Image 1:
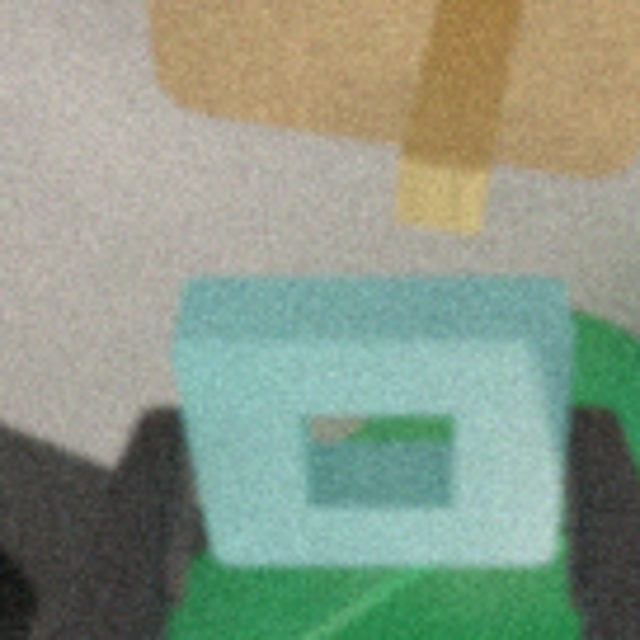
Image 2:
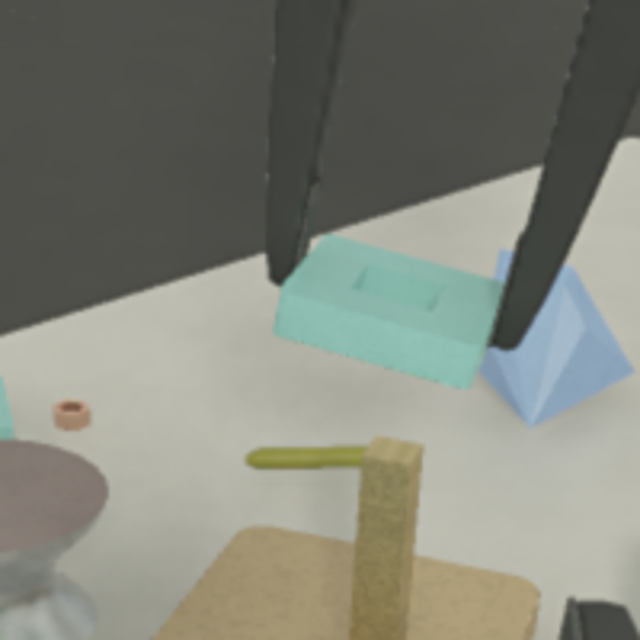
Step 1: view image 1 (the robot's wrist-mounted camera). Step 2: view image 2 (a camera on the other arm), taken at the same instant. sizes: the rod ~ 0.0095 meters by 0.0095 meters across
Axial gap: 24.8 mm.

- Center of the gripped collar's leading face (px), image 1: (381, 397)
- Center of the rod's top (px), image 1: (439, 198)
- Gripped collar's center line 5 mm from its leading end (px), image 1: (379, 437)
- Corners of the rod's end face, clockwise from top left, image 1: (397, 159), (487, 174), (478, 236), (393, 222)
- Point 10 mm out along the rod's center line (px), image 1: (424, 267)
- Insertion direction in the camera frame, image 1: [0.15, -0.79, 0.59]
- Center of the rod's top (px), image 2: (393, 450)
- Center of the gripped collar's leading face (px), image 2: (388, 329)
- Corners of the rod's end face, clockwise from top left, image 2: (376, 435), (424, 444), (410, 465), (361, 455)
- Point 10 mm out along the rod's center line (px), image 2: (397, 400)
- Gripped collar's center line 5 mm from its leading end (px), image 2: (395, 303)
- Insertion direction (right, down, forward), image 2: [-0.03, 0.85, 0.52]
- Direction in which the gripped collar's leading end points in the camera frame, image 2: [-0.19, 0.83, 0.52]
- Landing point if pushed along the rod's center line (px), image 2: (379, 456)
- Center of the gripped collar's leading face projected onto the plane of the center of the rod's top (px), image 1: (422, 218)
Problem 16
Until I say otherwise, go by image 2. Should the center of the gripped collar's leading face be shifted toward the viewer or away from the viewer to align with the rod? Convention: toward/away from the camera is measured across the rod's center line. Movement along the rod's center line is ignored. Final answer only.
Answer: Away
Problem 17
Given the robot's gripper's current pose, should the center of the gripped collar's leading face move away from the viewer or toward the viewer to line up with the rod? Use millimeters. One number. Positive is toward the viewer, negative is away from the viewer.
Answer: -3.0
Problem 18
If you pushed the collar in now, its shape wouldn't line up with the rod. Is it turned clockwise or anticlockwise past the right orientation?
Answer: It's turned anticlockwise past it.
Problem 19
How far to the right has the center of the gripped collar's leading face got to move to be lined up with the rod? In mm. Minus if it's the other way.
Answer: 2.5
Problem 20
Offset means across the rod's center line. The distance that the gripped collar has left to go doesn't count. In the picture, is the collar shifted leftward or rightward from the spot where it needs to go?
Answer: It's shifted leftward.
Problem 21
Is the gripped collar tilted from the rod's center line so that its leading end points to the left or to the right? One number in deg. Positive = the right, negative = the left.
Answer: -9
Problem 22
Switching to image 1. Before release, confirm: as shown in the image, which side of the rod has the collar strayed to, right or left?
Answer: Left
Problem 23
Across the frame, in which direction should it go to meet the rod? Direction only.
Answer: right
